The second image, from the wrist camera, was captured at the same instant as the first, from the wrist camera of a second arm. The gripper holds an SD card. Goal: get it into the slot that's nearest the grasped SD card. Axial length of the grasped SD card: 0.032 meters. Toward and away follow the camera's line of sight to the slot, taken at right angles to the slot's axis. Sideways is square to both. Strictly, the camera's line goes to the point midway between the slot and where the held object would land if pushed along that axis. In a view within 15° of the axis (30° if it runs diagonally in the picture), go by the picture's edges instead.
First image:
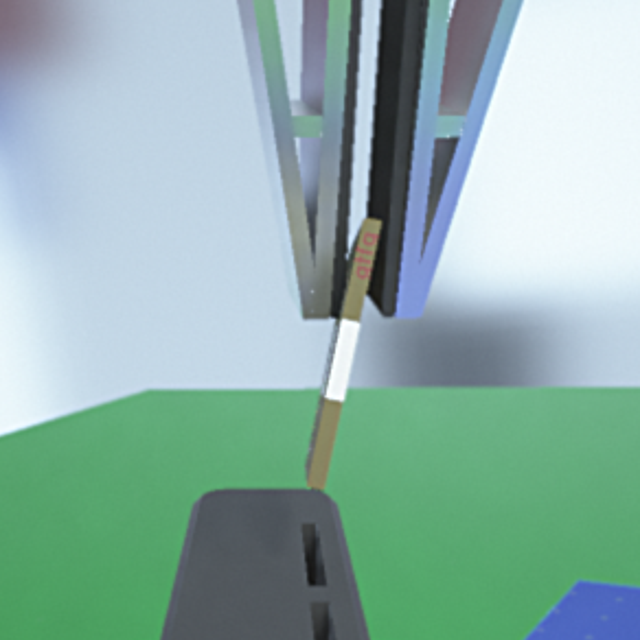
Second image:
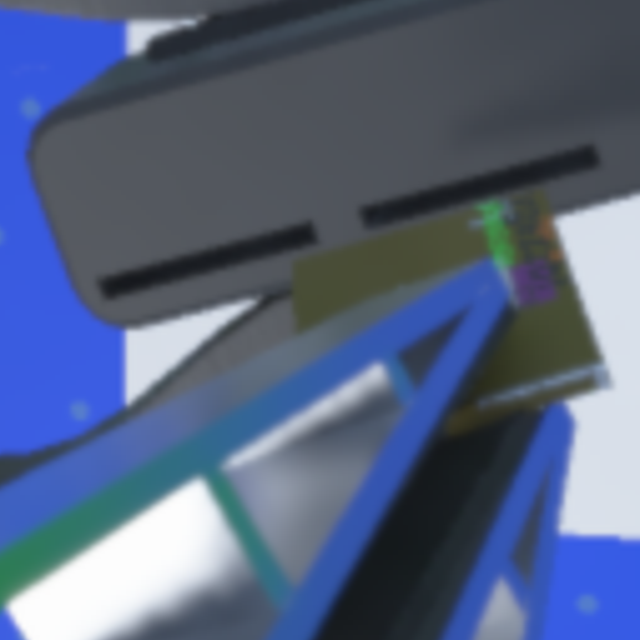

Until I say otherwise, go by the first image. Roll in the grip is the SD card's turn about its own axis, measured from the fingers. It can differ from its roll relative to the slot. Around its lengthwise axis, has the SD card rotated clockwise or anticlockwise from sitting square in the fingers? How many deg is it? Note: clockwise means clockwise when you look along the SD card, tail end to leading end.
clockwise, 10°
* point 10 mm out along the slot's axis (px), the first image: (313, 483)
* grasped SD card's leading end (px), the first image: (313, 478)
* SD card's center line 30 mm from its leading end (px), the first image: (361, 250)
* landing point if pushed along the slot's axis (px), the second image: (437, 195)
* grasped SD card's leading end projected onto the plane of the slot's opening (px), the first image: (311, 562)

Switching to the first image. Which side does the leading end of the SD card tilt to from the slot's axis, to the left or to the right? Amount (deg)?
left, 11°

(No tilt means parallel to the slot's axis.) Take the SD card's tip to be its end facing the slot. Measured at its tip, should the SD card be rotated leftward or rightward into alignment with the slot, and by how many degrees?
Rightward, 11°
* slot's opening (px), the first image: (312, 551)
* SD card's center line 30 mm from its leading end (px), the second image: (454, 409)
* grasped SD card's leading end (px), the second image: (420, 233)
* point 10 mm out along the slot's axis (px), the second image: (466, 219)

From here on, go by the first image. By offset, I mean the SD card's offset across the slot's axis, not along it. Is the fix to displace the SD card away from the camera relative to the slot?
Yes

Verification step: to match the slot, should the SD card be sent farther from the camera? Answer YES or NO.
YES

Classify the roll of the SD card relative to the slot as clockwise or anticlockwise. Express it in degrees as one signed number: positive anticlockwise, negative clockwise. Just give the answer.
-3
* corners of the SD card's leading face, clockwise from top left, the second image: (291, 259), (543, 186), (549, 206), (298, 279)
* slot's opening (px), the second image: (478, 187)

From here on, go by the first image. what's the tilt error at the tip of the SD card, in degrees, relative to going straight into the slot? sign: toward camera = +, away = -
+10°

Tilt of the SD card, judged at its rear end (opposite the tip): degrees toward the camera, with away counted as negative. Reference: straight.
-10°
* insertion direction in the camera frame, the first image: [0.00, 0.96, 0.28]
